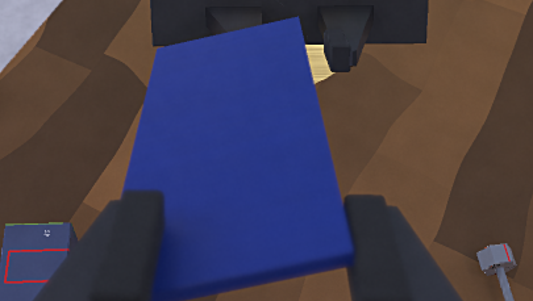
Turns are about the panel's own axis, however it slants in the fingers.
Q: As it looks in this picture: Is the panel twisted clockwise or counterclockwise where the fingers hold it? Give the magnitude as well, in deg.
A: 14° counterclockwise
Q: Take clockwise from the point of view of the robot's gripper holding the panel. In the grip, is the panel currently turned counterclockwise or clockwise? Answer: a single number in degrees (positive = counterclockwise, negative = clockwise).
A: 14
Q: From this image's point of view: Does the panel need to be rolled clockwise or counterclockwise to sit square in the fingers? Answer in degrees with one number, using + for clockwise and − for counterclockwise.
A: 14
